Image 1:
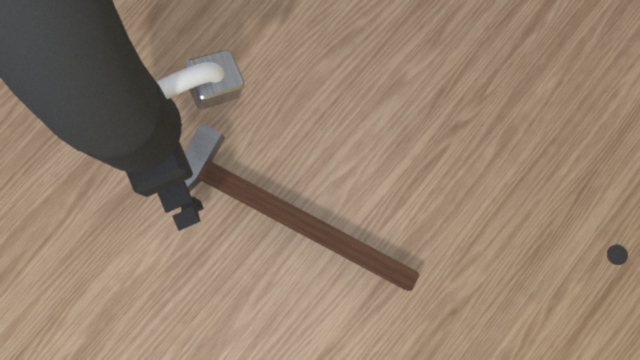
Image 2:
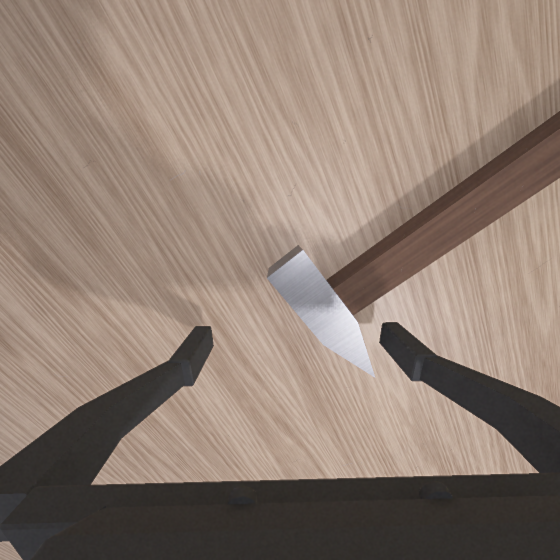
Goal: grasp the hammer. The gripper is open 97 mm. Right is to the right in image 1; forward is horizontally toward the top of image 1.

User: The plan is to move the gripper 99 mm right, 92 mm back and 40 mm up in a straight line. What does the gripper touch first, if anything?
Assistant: Nothing
